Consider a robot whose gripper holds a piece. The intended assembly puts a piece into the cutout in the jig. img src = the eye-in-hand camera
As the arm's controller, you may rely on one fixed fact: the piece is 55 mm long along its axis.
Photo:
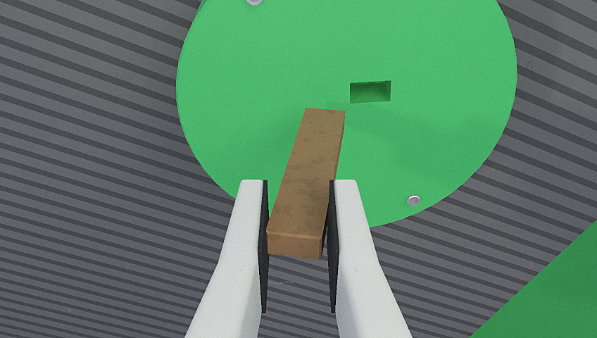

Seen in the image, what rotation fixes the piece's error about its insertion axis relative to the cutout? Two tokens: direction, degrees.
anticlockwise 4
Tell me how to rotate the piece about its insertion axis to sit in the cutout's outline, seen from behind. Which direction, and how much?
Counterclockwise, 4 degrees
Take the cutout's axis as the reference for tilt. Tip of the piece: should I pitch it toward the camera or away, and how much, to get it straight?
Toward, 5°
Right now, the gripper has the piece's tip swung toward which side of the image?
Right
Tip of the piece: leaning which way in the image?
Right
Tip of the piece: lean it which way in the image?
Left
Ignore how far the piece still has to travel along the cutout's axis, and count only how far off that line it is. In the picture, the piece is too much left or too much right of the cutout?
Too much left
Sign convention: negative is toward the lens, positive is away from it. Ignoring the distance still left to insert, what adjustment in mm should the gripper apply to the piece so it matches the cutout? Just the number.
-1.1
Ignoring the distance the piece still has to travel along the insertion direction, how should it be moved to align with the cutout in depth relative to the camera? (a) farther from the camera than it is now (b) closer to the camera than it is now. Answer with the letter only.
b
